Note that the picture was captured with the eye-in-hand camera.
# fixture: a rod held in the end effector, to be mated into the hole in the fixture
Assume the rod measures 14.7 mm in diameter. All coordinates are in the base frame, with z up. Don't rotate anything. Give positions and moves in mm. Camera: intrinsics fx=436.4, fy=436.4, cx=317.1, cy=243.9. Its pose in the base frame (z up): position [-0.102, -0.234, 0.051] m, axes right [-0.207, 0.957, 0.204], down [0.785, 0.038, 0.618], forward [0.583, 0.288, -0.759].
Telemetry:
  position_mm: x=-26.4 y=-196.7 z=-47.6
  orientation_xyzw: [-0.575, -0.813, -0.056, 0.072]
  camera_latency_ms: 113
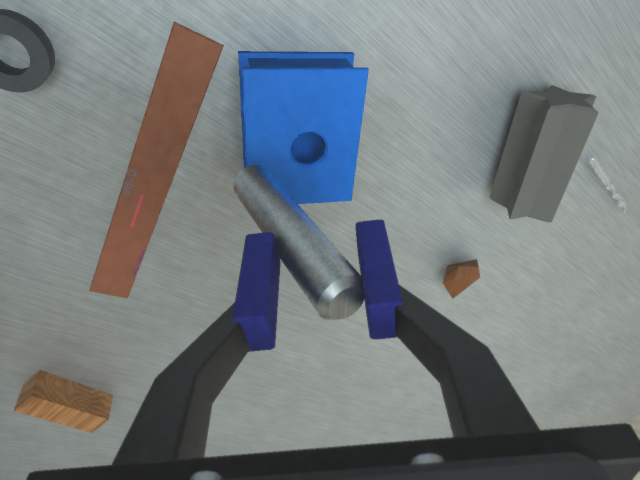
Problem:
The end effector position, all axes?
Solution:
x=-26.4 y=-196.7 z=-47.6
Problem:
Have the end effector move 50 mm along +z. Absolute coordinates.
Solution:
x=-26.4 y=-196.7 z=2.4
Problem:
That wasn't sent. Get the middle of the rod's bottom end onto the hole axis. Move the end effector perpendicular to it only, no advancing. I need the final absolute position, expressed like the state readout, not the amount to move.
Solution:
x=-27.2 y=-169.2 z=-47.6
